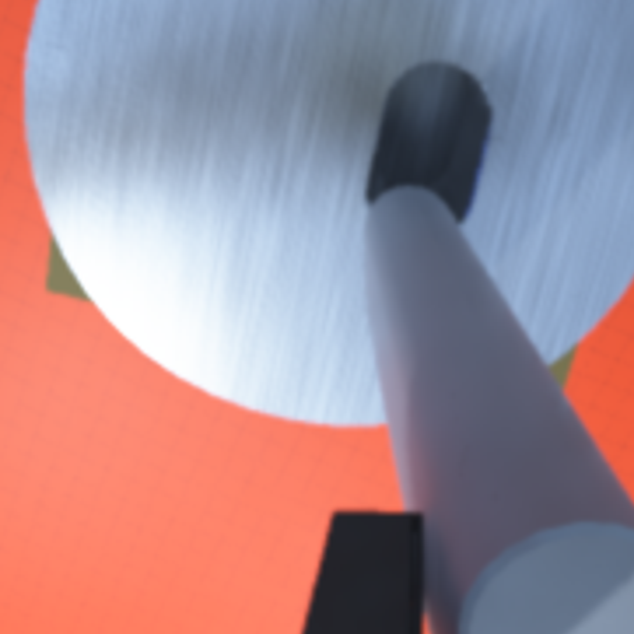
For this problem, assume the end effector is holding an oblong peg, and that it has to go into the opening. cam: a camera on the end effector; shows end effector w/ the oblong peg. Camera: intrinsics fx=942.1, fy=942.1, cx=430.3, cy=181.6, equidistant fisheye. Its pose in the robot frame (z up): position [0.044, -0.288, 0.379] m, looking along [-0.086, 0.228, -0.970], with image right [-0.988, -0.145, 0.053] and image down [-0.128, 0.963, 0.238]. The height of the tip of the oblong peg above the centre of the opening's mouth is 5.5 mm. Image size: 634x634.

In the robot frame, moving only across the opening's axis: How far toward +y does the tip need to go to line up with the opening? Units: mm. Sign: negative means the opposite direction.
-26
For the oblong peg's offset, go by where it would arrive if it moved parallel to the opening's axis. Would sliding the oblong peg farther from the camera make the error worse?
Yes
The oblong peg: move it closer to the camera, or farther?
Closer
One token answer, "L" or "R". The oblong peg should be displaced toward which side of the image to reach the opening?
R
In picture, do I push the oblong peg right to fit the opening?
Yes
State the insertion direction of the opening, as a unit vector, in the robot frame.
[0.00, 0.00, -1.00]
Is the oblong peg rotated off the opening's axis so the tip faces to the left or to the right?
left
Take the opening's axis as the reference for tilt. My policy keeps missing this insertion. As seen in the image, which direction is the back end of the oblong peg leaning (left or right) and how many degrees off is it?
Right, 4 degrees
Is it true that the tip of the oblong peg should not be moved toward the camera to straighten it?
No
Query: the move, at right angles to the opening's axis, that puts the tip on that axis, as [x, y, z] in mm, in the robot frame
[-1.3, -26.0, 0.0]
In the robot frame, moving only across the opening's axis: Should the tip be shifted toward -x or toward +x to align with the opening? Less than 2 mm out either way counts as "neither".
neither
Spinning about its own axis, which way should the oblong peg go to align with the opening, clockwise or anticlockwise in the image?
It should go clockwise.
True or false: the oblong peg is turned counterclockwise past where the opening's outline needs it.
True
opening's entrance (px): (428, 155)
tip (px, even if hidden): (408, 267)
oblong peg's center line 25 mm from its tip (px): (420, 302)
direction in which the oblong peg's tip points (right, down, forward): [-0.13, -0.20, 0.97]
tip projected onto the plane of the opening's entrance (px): (407, 260)
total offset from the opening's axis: 26 mm
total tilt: 5°
